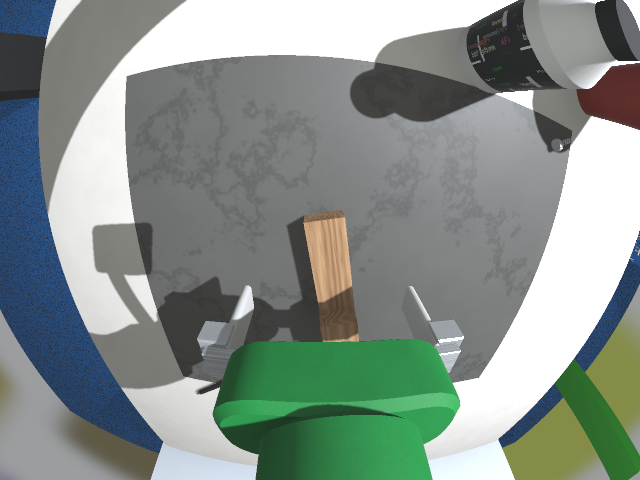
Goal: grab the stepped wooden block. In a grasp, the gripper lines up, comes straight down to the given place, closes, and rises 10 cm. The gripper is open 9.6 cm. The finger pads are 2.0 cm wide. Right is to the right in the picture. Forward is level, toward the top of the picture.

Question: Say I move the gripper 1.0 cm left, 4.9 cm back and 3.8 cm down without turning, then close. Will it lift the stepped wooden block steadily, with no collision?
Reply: Yes
